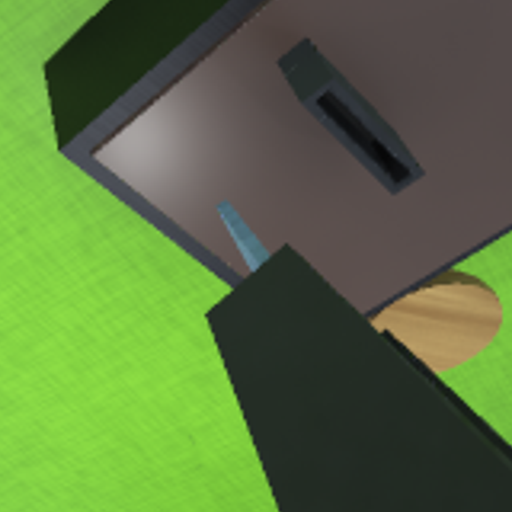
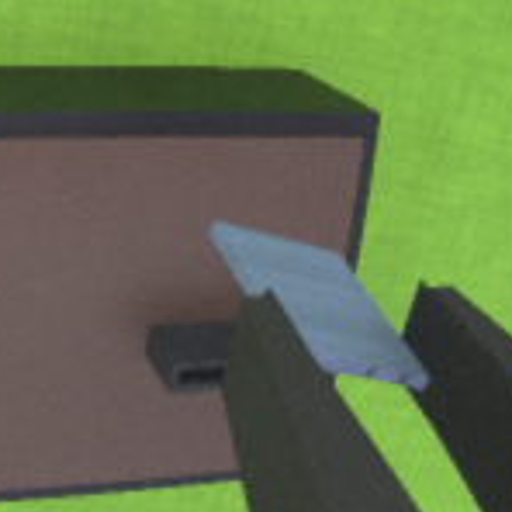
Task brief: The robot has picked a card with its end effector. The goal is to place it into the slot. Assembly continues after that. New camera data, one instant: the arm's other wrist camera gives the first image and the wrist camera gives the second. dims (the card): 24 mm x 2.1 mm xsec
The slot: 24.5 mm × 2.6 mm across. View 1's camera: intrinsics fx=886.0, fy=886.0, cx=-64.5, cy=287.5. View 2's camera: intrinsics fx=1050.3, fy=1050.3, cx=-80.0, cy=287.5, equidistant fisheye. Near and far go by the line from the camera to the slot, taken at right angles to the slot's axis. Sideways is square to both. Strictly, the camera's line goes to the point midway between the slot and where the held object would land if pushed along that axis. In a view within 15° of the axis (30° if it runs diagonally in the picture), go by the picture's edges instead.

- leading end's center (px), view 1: (246, 249)
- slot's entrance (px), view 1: (365, 139)
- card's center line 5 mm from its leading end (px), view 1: (258, 265)
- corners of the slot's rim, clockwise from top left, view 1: (315, 102), (330, 91), (411, 175), (397, 184)
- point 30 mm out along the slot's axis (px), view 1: (442, 258)
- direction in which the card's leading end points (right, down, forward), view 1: [-0.11, -0.57, 0.82]
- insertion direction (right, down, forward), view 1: [0.00, -0.67, 0.74]
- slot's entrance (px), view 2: (248, 373)
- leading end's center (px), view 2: (274, 242)
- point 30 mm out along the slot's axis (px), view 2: (323, 472)
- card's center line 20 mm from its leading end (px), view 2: (327, 318)
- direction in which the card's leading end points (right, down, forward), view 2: [-0.11, -0.57, 0.82]
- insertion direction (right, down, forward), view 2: [-0.11, -0.41, 0.90]
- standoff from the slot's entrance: 4.3 mm
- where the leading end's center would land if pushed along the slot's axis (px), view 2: (264, 231)
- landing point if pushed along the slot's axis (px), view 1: (240, 234)
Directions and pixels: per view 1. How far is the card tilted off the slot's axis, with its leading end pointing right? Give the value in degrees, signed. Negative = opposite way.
-9.6
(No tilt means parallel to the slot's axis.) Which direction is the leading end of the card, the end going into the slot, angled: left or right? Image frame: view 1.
left
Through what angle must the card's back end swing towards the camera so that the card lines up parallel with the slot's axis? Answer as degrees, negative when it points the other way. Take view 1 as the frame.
-2.6
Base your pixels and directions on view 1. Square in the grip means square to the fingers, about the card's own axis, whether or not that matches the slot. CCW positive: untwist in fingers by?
+16.0°
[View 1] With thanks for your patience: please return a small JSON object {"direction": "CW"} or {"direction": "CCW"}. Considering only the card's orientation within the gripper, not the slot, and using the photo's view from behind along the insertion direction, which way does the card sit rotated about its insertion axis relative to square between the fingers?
{"direction": "CW"}
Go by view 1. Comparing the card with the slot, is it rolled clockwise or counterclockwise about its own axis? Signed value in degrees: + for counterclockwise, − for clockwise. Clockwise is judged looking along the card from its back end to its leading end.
-16.0
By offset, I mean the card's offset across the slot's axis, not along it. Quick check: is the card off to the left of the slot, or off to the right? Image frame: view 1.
It's off to the left.
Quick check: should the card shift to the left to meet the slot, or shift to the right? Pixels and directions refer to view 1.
It should shift to the right.
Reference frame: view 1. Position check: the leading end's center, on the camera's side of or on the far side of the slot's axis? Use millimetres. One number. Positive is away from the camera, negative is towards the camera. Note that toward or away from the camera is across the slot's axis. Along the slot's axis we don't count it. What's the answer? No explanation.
7.4
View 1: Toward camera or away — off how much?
7.4 mm away from the camera.
